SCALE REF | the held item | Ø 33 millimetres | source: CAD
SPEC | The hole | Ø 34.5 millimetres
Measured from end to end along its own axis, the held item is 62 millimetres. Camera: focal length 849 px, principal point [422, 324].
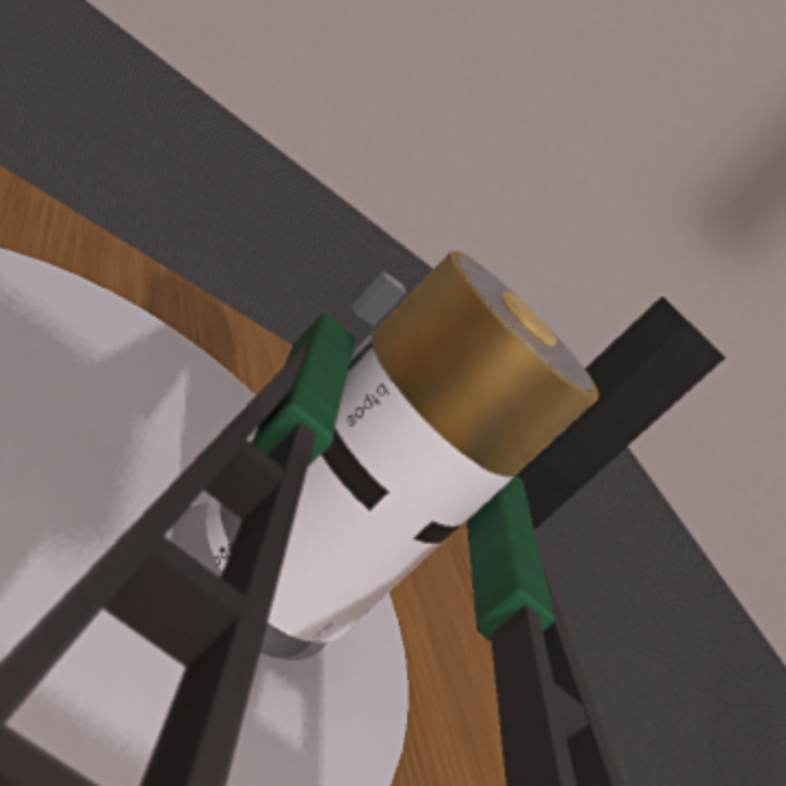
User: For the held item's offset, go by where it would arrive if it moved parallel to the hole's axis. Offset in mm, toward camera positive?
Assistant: 7.1 mm
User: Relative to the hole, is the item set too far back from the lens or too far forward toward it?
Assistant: Too far forward toward the lens, 7.1 mm.
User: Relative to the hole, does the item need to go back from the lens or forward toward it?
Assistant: Back from the lens, 7.1 mm.
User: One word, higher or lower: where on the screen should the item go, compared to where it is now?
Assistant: higher
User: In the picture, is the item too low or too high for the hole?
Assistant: It's too low in the picture.
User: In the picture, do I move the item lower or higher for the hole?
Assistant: Move it higher in the picture.
